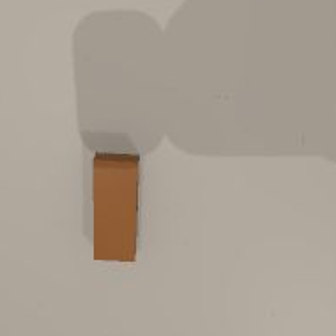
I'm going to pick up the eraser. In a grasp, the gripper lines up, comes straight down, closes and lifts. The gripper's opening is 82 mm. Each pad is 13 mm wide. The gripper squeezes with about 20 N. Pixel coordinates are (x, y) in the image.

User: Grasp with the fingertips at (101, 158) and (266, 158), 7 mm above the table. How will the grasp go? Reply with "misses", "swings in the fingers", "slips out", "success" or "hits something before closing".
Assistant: hits something before closing
